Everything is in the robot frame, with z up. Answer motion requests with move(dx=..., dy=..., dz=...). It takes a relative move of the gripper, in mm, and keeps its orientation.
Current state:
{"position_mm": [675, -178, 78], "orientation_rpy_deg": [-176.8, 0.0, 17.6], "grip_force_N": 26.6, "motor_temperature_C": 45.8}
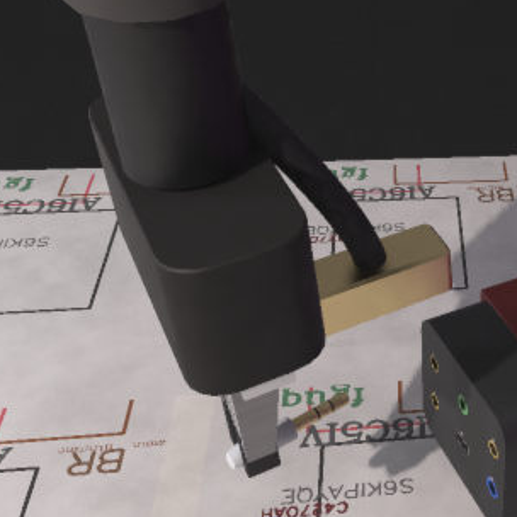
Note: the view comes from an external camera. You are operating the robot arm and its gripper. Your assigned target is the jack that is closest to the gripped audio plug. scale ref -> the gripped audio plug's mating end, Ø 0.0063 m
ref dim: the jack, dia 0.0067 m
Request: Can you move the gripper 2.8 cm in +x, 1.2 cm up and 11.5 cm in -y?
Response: move(dx=28, dy=-115, dz=12)
